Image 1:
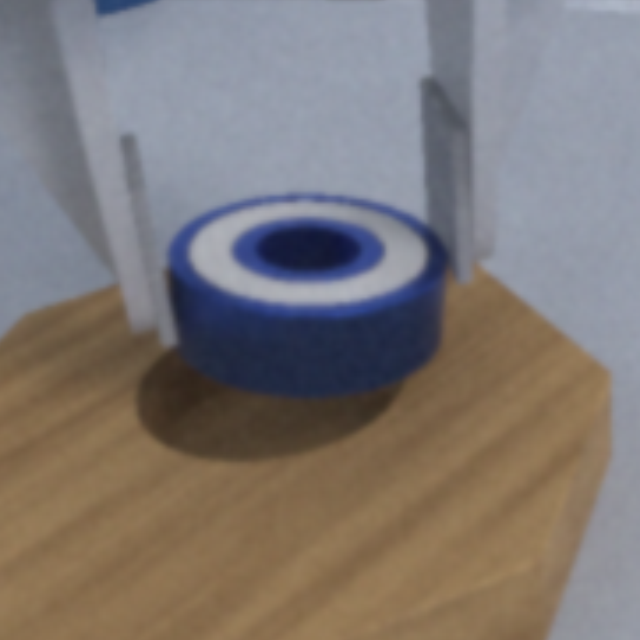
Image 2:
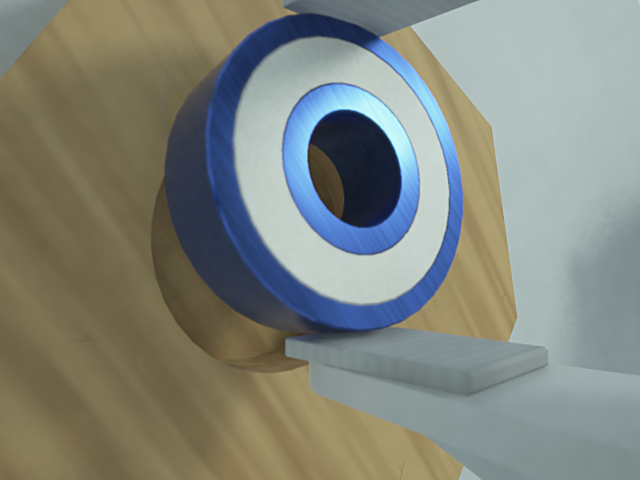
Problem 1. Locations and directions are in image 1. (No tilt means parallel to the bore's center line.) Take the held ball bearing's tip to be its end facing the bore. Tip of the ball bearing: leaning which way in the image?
Left
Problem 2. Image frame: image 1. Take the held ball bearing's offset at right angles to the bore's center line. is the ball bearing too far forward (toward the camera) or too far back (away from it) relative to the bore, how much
too far back, 2 mm
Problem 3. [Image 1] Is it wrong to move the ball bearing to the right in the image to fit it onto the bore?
Yes
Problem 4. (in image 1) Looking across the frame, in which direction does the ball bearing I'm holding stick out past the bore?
To the right.
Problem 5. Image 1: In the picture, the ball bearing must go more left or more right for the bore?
More left
